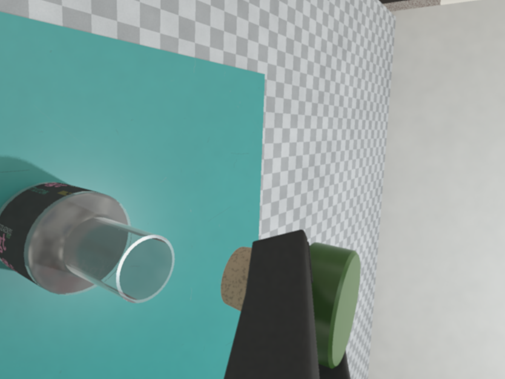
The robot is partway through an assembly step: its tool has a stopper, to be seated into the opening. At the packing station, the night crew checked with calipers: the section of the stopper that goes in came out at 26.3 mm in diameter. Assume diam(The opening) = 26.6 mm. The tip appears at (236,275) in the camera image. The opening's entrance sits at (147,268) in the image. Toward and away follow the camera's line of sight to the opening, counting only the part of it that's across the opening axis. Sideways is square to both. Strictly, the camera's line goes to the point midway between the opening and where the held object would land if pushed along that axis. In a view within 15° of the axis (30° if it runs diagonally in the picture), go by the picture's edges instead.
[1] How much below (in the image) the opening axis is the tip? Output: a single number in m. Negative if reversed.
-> -0.0096

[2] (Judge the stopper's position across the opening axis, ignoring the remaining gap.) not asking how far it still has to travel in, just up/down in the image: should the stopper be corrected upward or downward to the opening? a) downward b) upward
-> a

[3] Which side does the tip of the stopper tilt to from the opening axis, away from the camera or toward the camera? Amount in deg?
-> Toward, 9 degrees

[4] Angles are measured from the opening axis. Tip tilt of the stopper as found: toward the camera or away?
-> As found, the tip is tilted 9° toward the camera.

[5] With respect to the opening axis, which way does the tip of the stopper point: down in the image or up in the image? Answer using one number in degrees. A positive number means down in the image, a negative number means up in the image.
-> 3

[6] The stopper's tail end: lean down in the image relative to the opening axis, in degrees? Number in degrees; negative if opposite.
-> -3
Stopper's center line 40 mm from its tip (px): (341,305)
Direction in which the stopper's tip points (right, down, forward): [-0.91, -0.12, 0.40]
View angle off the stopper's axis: 63 degrees
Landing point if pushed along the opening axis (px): (158,247)
